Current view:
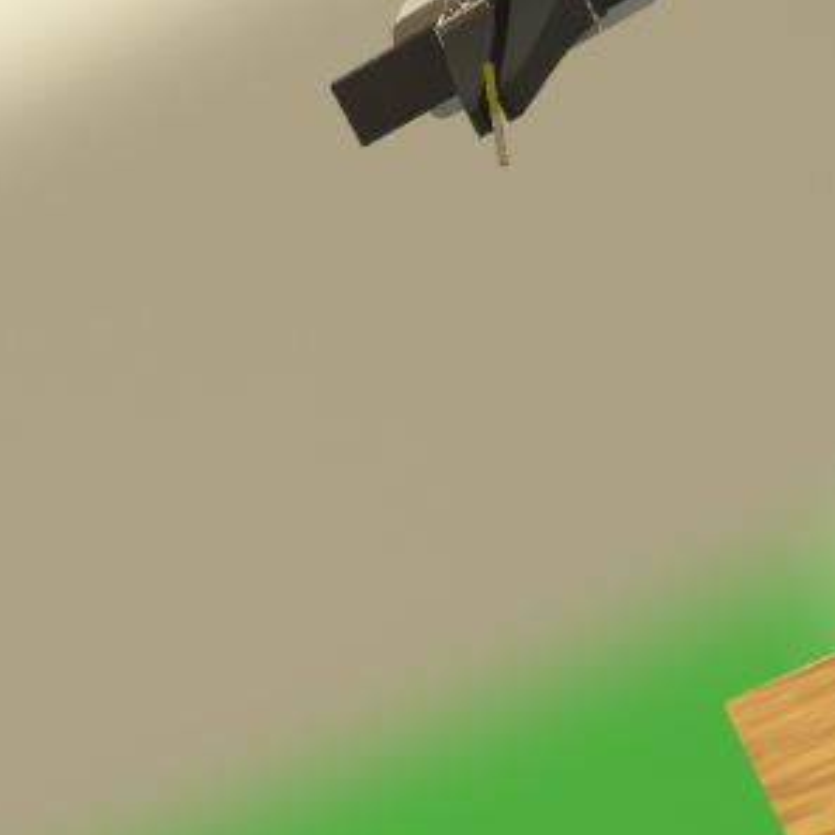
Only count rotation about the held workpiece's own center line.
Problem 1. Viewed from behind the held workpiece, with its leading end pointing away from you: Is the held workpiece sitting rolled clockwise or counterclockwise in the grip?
Counterclockwise
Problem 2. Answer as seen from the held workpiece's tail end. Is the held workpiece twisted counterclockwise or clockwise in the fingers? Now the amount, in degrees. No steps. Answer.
15° counterclockwise
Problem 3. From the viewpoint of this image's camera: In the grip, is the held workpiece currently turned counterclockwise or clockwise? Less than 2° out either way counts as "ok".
Clockwise
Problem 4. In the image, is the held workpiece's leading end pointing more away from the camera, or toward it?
Toward
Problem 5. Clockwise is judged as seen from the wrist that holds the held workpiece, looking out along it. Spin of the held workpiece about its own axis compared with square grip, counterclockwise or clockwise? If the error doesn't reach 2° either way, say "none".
Counterclockwise
